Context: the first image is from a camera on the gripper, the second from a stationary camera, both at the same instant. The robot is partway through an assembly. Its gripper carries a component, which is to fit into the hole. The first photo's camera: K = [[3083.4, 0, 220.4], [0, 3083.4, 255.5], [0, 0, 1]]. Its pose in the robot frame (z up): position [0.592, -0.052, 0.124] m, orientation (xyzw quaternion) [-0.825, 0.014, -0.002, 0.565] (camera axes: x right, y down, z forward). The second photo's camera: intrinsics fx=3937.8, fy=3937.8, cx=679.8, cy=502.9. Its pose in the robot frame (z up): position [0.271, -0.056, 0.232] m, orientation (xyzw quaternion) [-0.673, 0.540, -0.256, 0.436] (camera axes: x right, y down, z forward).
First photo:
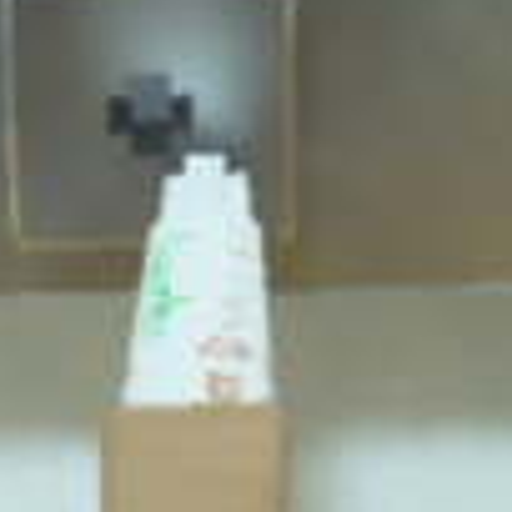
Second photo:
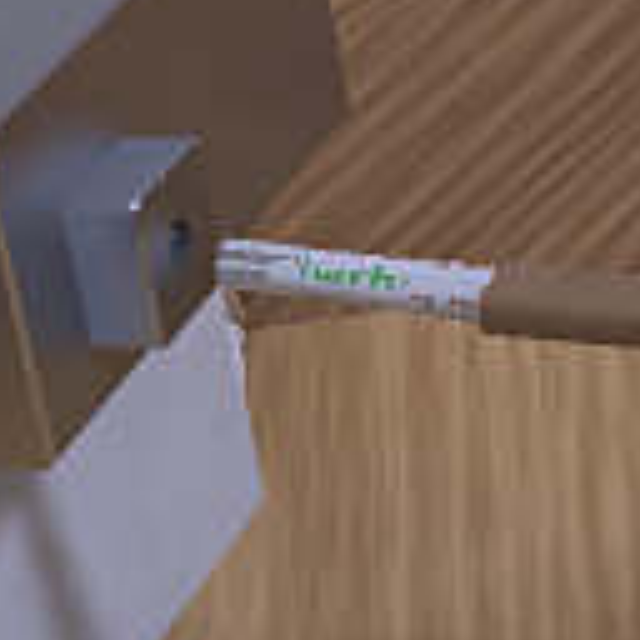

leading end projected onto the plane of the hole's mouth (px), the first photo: [206, 175]
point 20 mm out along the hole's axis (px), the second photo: [366, 246]
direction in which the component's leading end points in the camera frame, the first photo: [0.01, -0.44, 0.90]
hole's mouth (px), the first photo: [150, 114]
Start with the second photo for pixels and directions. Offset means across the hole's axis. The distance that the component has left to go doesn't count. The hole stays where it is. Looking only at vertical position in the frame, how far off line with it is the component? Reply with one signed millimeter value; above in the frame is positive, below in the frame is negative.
-2 mm
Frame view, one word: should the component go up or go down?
up
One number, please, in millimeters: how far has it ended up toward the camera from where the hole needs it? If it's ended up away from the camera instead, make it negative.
-5 mm
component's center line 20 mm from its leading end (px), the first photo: [200, 355]
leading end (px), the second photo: [224, 262]
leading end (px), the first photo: [207, 191]
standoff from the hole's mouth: 3 mm
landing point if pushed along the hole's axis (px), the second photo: [201, 262]
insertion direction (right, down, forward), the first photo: [-0.03, -0.36, 0.93]
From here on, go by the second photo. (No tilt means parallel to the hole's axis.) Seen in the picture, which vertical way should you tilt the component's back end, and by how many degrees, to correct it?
Up, 5°
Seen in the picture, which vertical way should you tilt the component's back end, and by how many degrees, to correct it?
Up, 5°
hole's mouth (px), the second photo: [182, 242]
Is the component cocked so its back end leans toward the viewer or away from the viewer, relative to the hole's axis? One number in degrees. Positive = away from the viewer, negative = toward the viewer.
0
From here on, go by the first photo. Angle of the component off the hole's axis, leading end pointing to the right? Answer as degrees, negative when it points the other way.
2
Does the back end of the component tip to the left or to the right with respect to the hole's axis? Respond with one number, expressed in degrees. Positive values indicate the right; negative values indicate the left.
-2
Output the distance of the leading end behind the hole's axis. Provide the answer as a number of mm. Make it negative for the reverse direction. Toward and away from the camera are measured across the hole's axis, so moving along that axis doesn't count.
4
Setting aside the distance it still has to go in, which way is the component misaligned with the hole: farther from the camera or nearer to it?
Farther
